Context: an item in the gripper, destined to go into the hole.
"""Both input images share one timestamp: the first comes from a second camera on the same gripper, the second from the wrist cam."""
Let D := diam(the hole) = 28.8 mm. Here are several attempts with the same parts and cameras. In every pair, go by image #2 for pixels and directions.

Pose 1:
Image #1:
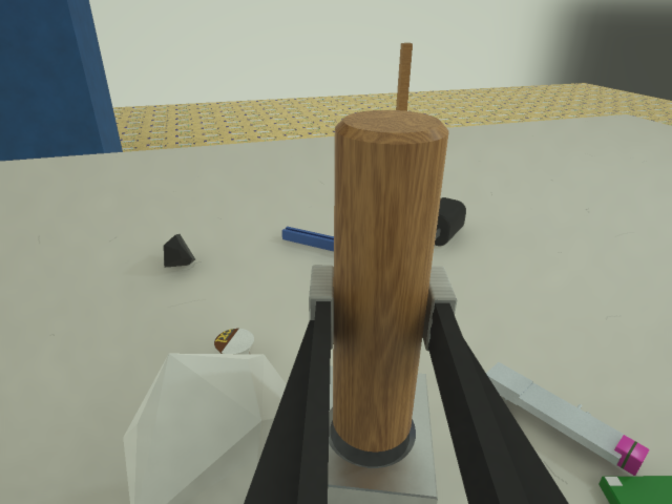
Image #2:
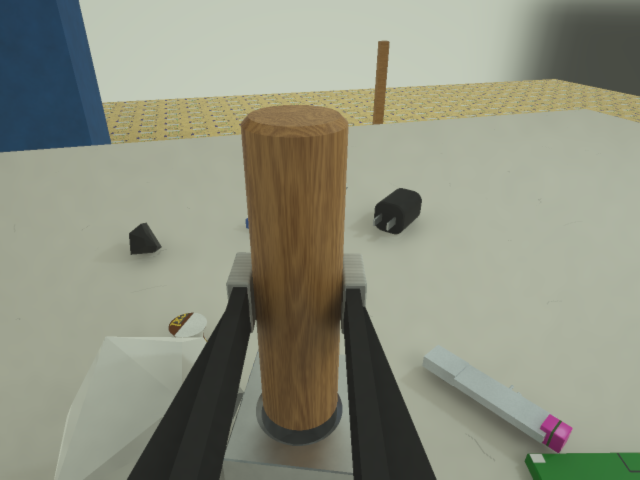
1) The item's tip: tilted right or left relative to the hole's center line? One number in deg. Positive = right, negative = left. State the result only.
0

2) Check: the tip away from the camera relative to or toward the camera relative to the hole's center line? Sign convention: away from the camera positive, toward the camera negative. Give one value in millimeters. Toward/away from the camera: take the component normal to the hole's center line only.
0.0

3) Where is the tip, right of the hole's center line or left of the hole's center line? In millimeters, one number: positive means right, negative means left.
0.4

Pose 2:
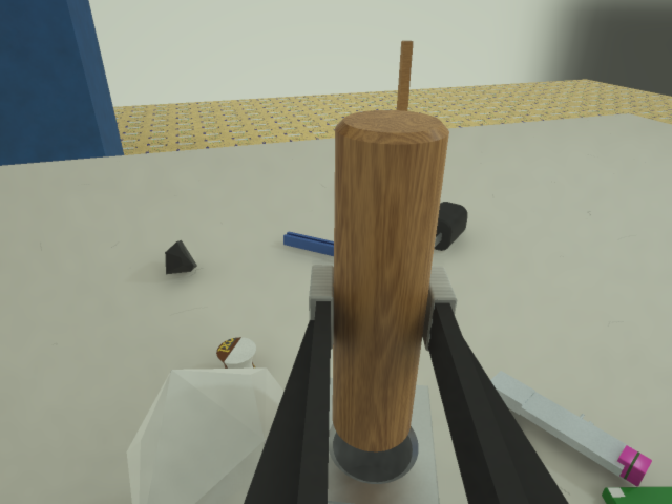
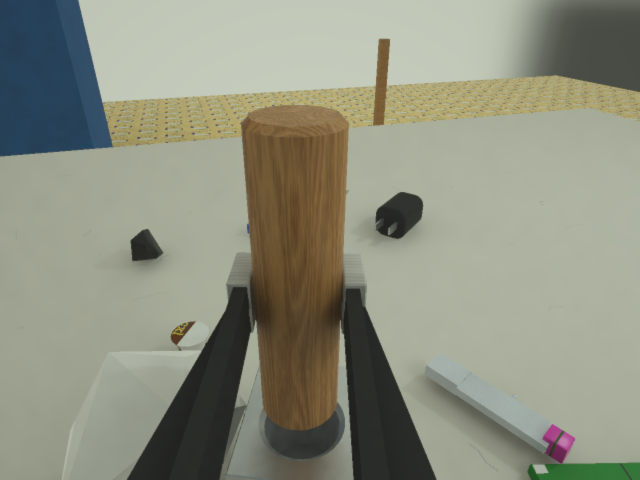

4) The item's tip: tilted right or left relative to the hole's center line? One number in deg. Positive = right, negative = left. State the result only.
0

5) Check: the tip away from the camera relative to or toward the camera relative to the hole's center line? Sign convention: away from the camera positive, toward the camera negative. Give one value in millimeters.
2.5

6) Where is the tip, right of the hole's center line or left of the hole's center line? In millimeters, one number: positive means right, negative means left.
-0.6

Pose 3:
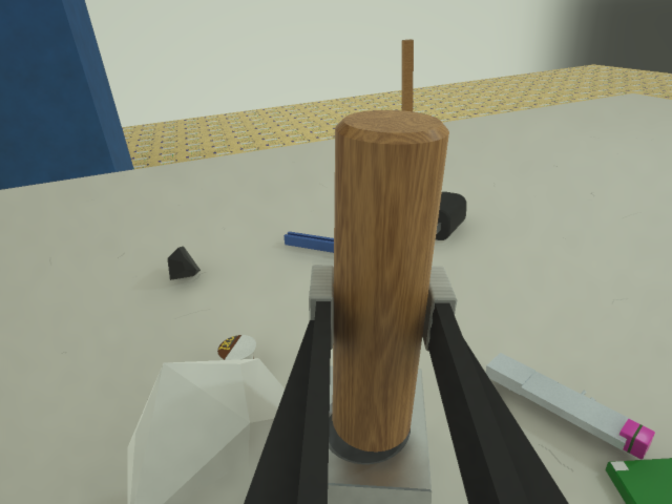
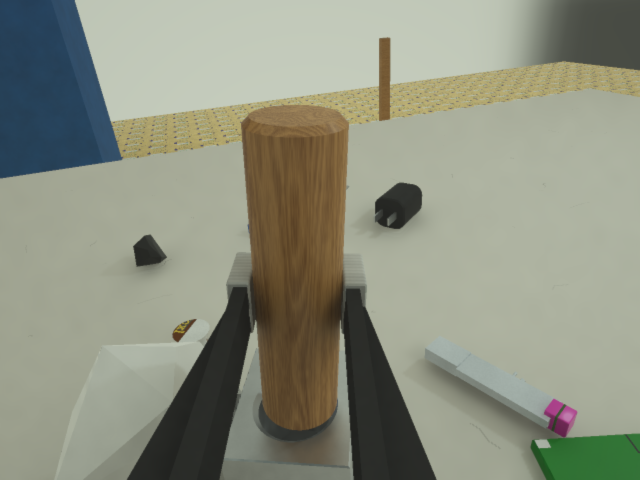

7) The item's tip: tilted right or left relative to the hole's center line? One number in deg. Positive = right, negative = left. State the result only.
-4

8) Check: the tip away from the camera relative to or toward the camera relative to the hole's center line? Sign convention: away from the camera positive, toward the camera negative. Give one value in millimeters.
-1.9

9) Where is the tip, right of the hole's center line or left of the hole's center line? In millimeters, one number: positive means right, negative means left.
1.9

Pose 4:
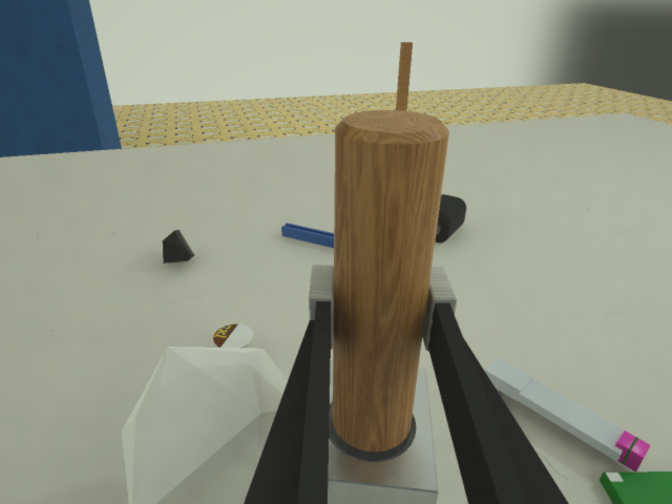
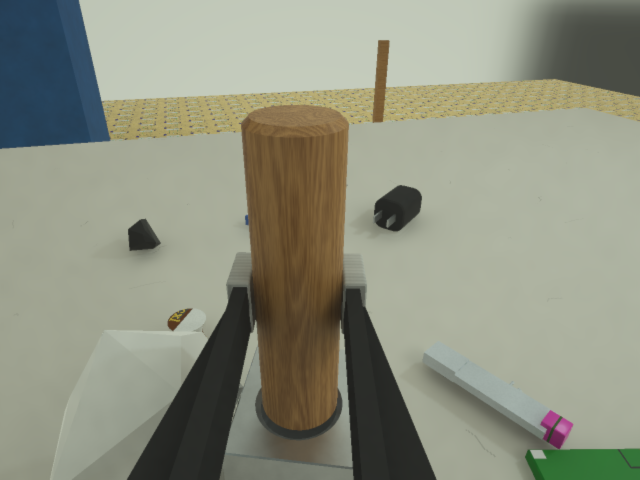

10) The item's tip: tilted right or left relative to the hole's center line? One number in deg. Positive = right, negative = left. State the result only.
0

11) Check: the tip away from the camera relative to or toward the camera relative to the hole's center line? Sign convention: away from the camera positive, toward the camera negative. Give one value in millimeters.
-0.2

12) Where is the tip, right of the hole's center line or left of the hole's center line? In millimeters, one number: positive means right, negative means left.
0.4

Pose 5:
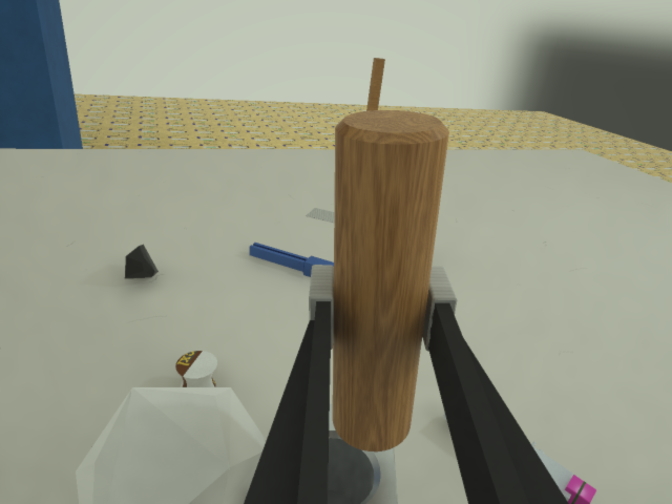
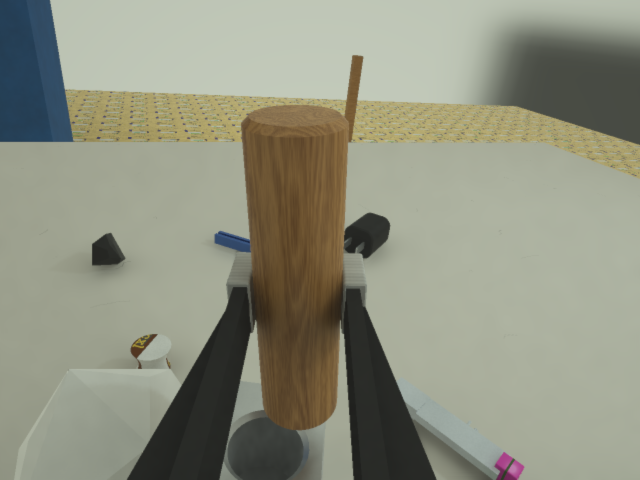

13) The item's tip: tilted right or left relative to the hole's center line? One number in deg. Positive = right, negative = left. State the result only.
5

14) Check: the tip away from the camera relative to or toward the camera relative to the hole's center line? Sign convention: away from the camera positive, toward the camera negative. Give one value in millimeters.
7.5

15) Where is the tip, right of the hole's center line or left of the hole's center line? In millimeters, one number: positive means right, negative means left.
11.1
